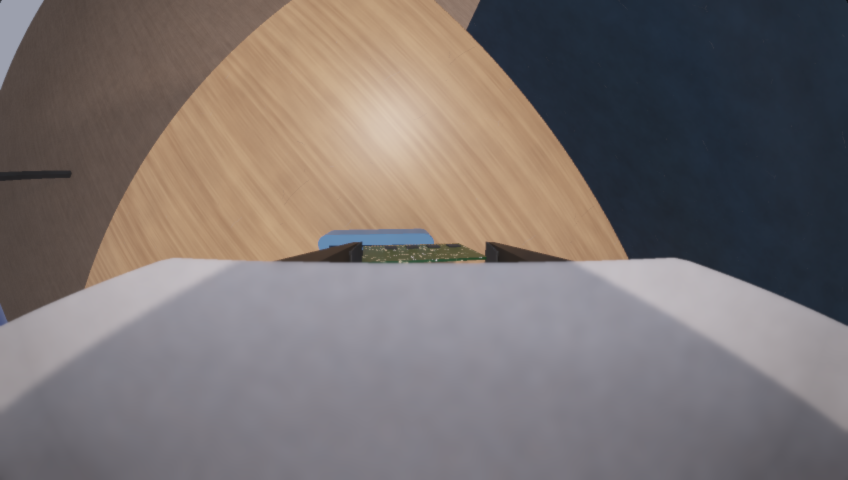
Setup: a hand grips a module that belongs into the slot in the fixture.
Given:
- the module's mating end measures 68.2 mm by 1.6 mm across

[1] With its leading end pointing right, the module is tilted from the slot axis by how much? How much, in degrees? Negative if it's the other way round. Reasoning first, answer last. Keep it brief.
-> Leading end at (411,245)
50 mm back along its center line: (425,259)
If it were straight, that would be at (416,261)
The difference has a component of 8.8 px right
At about 1.84 px/mm, that's 8.8 / 1.84 = 4.8 mm
Its tail end leans asin(4.8 / 50) = 6° that way, so its leading end points left
=> -6
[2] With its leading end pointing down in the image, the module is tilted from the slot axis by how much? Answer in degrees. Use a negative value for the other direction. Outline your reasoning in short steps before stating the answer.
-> Leading end at (411,245)
50 mm back along its center line: (425,259)
If it were straight, that would be at (416,261)
The difference has a component of 2.1 px up in the image
At about 1.8 px/mm, that's 2.1 / 1.8 = 1.2 mm
Its tail end leans asin(1.2 / 50) = 1° that way, so its leading end points down in the image
=> 1
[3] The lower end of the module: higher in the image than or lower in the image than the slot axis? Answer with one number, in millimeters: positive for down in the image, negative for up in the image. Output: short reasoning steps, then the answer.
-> Leading end at (411,245), slot at (371,246)
Gap along the axis ≈ 26.6 mm
Pushed straight in, it lands at (410,239)
Its miss has a component of 6.1 px up in the image
Scale that way ≈ 1.25 px/mm
Offset = 6.1 / 1.25 = 4.9 mm
=> -4.9
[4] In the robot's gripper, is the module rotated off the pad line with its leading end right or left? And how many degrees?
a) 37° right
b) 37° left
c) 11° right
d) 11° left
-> d
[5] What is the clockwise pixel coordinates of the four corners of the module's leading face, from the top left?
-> (364,245), (456,243), (456,245), (365,248)
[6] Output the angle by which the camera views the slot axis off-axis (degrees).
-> 11°
